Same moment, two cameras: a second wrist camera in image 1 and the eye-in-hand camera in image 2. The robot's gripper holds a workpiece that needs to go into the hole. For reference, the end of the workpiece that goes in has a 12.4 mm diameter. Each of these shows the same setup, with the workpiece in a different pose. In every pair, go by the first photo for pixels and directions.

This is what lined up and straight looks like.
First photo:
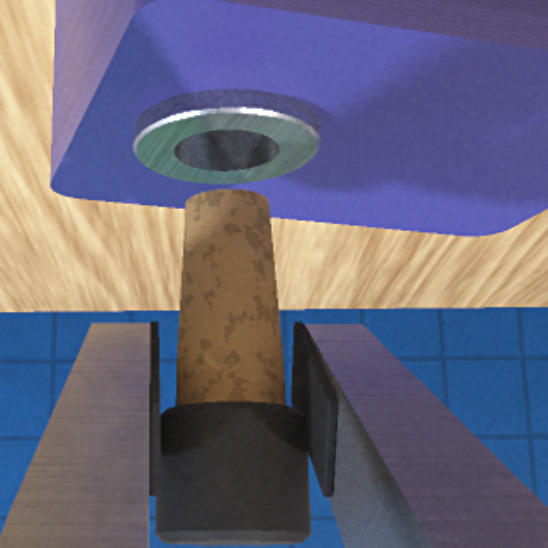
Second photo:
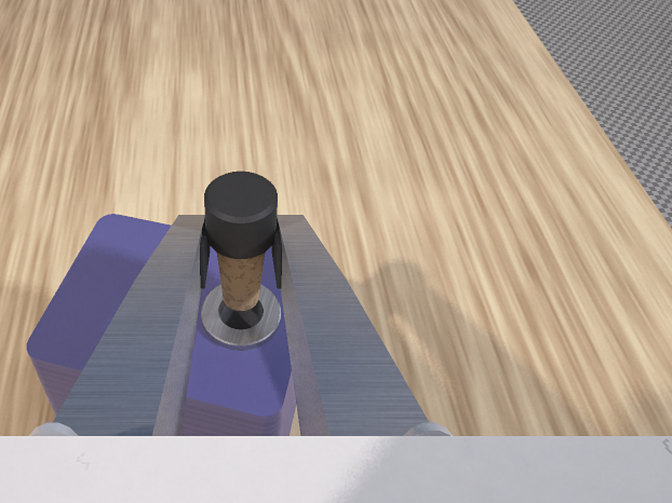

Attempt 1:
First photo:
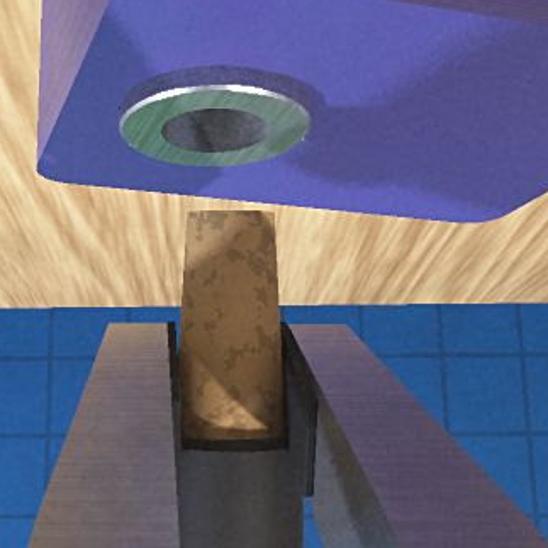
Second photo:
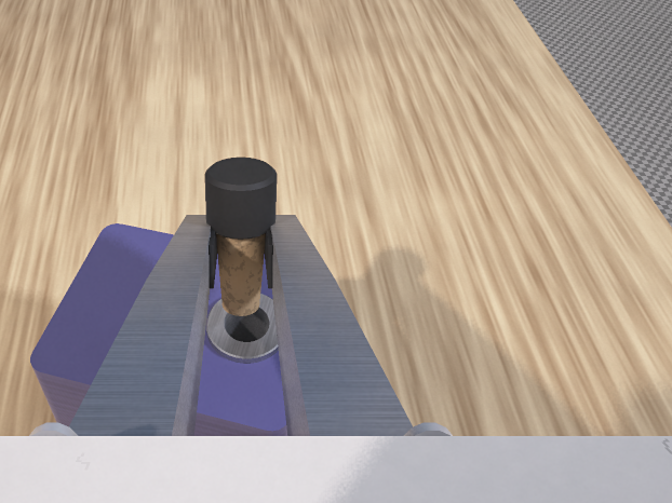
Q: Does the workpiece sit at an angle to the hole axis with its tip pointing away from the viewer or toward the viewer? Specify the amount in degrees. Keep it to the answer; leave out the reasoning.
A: toward, 17°
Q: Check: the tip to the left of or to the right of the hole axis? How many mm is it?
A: right, 1.7 mm
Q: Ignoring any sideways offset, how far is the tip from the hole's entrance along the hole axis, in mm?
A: 10.8 mm

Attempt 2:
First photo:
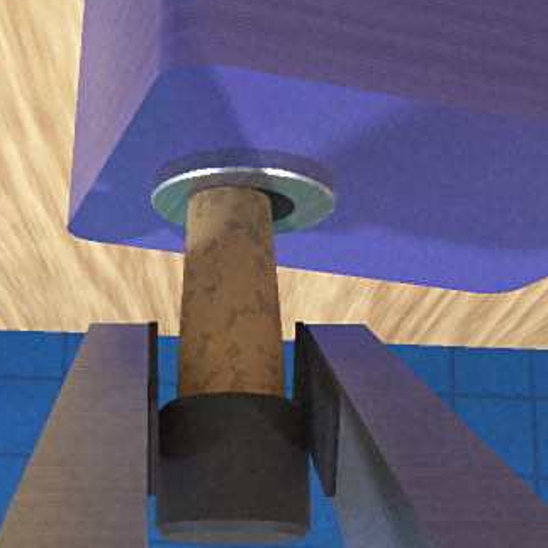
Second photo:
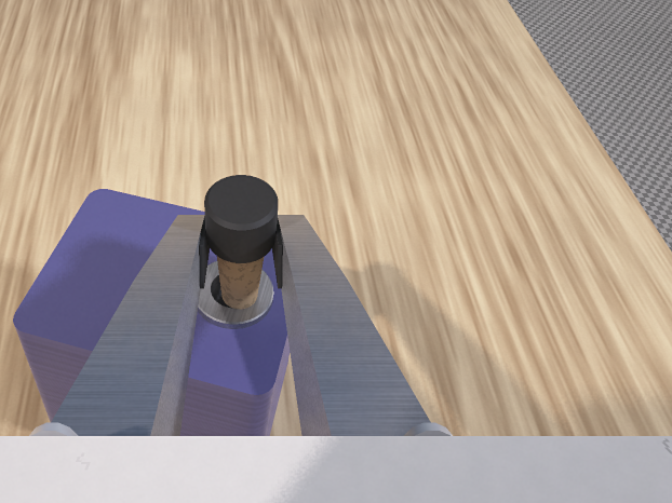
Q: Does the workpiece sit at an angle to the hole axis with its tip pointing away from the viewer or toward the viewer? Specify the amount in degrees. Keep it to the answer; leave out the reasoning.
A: away, 2°
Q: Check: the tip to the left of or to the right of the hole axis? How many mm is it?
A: left, 1.7 mm
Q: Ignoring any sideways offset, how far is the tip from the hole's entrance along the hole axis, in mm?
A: 0.4 mm

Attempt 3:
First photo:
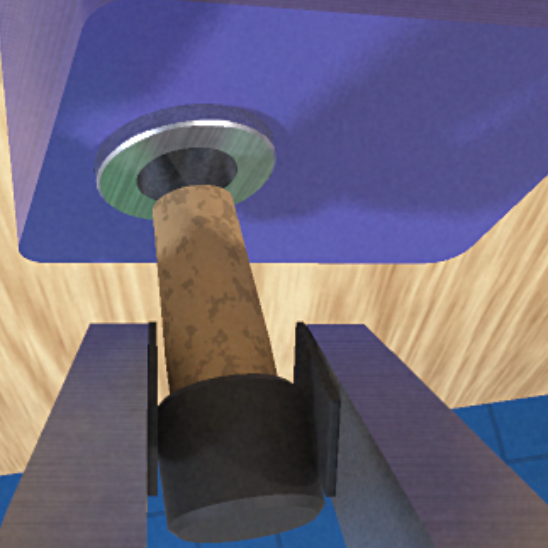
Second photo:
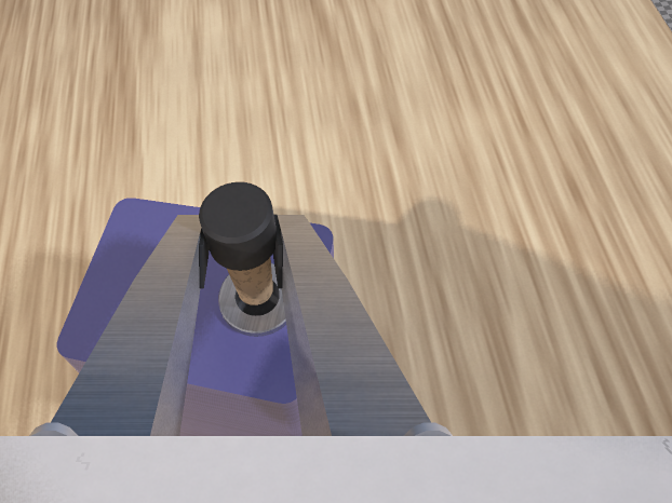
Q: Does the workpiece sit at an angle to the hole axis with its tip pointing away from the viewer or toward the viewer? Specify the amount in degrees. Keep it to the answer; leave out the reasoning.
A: 0°
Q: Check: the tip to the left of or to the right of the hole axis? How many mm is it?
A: right, 0.1 mm
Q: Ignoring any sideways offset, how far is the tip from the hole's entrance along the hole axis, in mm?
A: 4.6 mm
